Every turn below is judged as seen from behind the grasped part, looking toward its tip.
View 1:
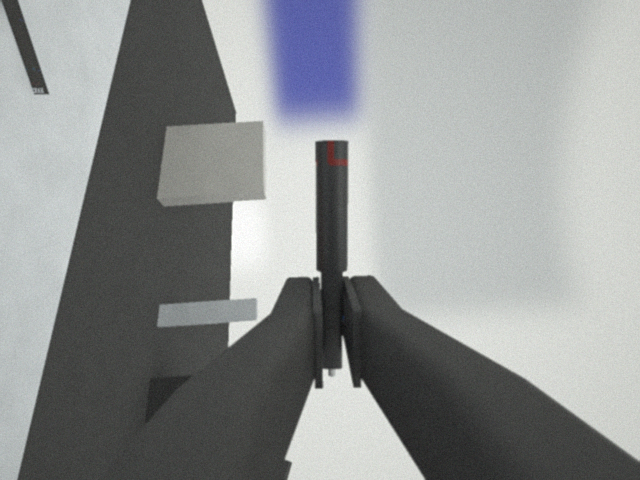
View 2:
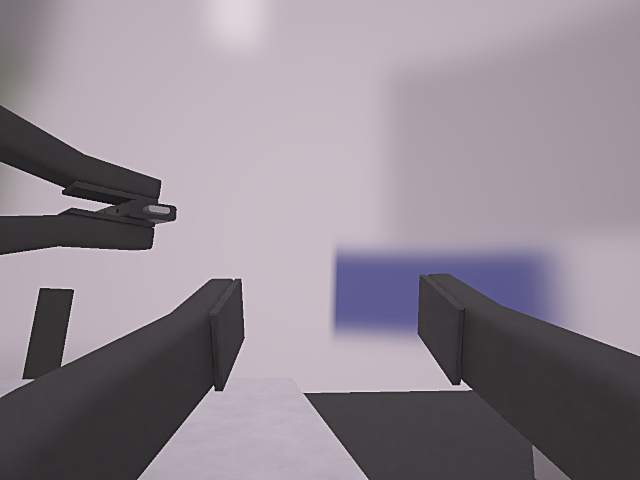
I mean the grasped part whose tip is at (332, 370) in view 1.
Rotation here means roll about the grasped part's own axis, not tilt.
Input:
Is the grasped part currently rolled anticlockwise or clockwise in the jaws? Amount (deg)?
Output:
clockwise, 4.3°
